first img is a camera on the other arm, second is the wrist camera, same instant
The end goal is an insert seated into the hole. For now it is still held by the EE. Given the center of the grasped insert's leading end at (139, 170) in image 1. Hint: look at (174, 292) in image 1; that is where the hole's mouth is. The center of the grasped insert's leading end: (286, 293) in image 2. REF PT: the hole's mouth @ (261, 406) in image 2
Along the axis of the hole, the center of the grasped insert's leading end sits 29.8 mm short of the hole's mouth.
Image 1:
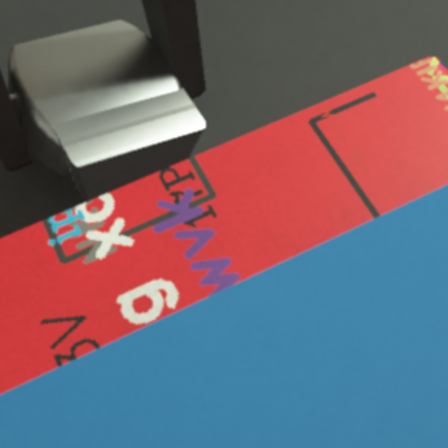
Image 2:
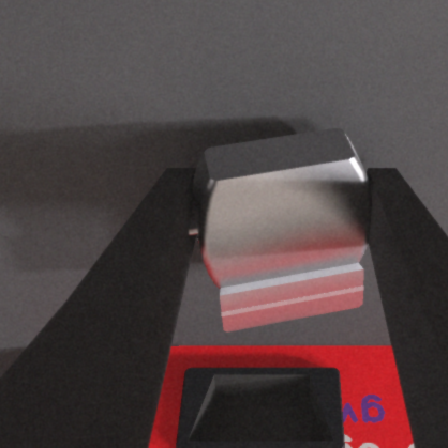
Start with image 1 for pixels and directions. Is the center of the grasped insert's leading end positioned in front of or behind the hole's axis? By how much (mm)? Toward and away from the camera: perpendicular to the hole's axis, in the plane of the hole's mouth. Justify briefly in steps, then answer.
Image 1: leading end at (139, 170), hole at (174, 292)
Image 2: leading end at (286, 293), hole at (261, 406)
Let g be the gap along the axis, d the offset away from image 1's camera, and s the offset to the right in image 1
s ≈ 4.5 mm
In image 1 it looks 24.1 mm out along the axis: 0.9 g - 0.43 d + 0.01 s = 24.1
In image 2 it looks 22.1 mm out along the axis: 0.59 g + 0.79 d - 0.17 s = 22.1
Solving: g = 29.9 mm, d = 6.6 mm
=> Behind, 6.6 mm

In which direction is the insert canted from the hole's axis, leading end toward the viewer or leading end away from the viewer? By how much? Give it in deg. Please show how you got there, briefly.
Leading end at (139, 170)
30 mm back along its center line: (79, 68)
If it were straight, that would be at (84, 67)
The difference has a component of 0.8 px toward the viewer
At about 2.95 px/mm, that's 0.8 / 2.95 = 0.3 mm
Its rear end leans asin(0.3 / 30) = 1° that way, so its leading end points away from the viewer
=> Away, 1 degree

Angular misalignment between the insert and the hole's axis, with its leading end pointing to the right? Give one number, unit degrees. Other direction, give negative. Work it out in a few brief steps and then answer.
Leading end at (139, 170)
30 mm back along its center line: (79, 68)
If it were straight, that would be at (84, 67)
The difference has a component of 5.0 px to the left
At about 4.68 px/mm, that's 5.0 / 4.68 = 1.1 mm
Its rear end leans asin(1.1 / 30) = 2° that way, so its leading end points to the right
=> 2

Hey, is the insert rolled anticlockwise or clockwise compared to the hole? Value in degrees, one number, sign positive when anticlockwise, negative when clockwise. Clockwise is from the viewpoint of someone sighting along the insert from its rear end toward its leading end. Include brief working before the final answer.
Across its leading end, its midline runs from (76, 190) to (198, 151)
Matched to the hole, that would run from (77, 199) to (198, 143)
So it's rolled about 12° anticlockwise
=> 12

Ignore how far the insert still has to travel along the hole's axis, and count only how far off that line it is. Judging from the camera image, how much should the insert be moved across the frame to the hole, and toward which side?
4.5 mm toward the left

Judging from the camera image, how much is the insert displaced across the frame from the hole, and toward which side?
4.5 mm toward the right

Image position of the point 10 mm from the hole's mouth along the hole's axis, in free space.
(151, 246)

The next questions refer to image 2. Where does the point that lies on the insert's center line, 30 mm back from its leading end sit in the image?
(280, 180)

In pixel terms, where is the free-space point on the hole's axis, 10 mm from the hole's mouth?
(260, 377)

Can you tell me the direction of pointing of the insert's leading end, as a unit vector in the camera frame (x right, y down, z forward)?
[0.04, 0.81, 0.58]

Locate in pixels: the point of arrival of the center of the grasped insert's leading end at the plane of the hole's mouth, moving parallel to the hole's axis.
(285, 385)

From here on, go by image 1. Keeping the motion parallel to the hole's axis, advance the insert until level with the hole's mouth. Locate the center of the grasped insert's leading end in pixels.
(204, 293)

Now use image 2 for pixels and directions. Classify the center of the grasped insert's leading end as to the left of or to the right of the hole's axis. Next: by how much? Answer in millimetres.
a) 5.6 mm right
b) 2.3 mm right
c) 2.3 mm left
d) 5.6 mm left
a

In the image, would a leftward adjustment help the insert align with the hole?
Yes

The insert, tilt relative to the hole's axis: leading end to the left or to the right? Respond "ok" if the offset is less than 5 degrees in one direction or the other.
ok

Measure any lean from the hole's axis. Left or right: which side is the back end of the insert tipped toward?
Left
